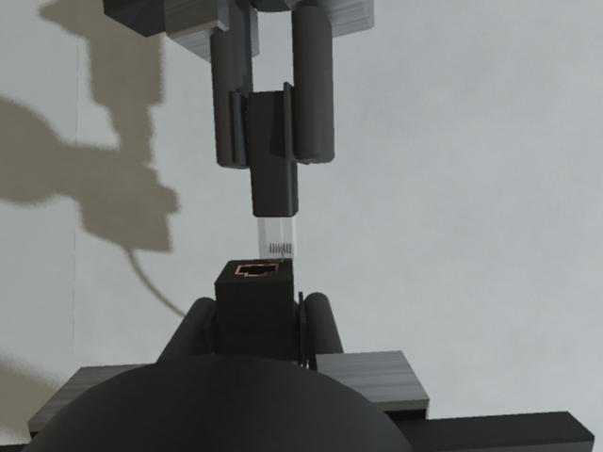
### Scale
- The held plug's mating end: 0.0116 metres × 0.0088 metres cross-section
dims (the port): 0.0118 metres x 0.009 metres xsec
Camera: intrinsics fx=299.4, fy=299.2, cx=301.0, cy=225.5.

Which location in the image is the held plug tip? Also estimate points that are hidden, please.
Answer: (278, 257)
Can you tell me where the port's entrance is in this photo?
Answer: (257, 269)
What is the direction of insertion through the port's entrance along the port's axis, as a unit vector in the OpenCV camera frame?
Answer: [0.03, 0.98, 0.19]
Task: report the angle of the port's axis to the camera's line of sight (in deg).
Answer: 71 deg
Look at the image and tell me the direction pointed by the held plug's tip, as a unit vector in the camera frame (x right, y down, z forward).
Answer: [0.03, 0.97, 0.23]
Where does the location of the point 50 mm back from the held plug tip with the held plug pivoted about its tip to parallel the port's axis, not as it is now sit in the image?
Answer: (271, 102)
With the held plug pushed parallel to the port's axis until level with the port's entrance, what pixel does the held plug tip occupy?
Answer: (278, 262)
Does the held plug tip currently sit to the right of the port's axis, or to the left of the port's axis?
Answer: right
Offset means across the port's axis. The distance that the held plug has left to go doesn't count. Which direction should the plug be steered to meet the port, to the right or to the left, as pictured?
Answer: It should be steered to the left.
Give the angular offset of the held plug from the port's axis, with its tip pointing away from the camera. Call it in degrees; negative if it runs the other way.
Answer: 2
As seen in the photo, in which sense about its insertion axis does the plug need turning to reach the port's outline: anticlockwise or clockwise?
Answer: anticlockwise
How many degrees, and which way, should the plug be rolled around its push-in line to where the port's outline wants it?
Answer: 11° counterclockwise.
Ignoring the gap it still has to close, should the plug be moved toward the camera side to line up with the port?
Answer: Yes
